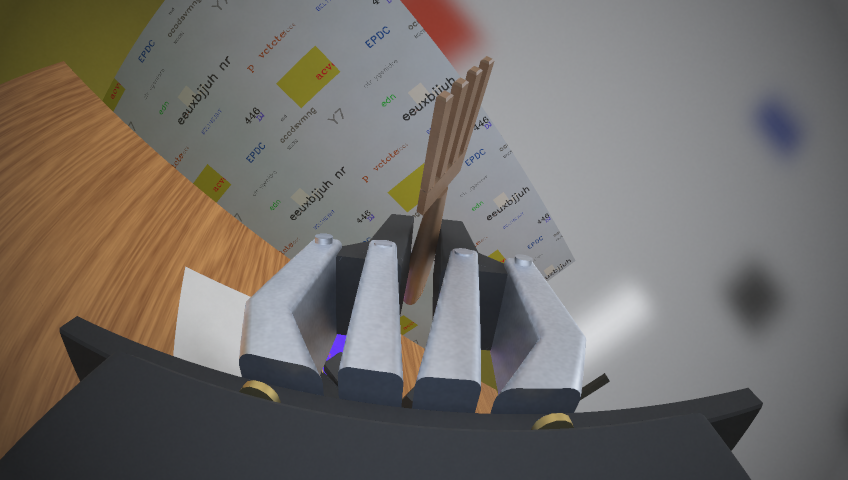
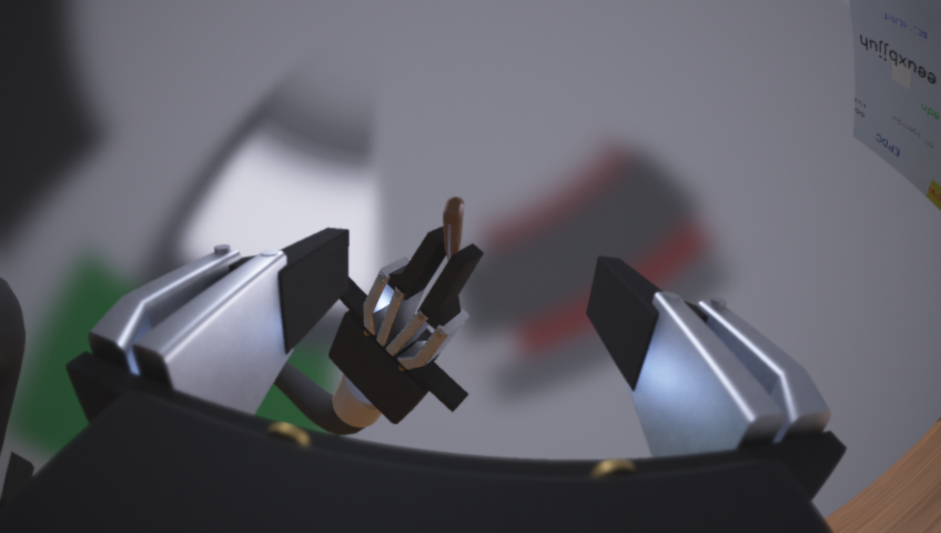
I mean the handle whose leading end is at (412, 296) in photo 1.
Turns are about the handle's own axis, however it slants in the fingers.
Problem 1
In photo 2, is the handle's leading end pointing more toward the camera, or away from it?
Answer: toward
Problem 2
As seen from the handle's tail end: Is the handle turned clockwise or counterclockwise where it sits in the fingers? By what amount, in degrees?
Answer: 29° clockwise
